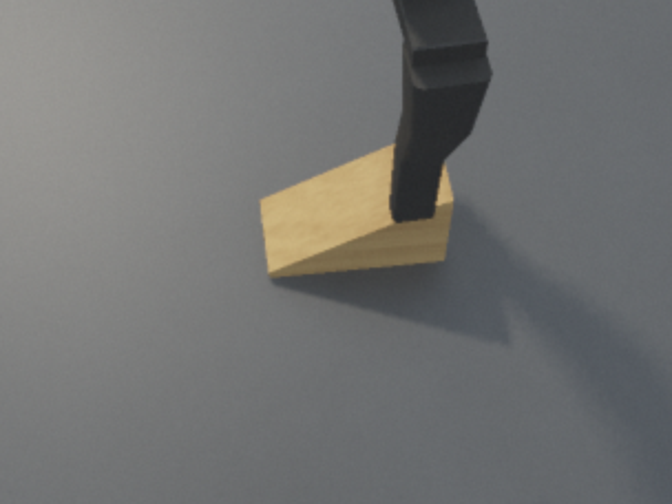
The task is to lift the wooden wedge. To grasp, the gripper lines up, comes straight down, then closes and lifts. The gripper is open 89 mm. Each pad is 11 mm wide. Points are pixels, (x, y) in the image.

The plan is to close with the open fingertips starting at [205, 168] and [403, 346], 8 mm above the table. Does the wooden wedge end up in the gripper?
No
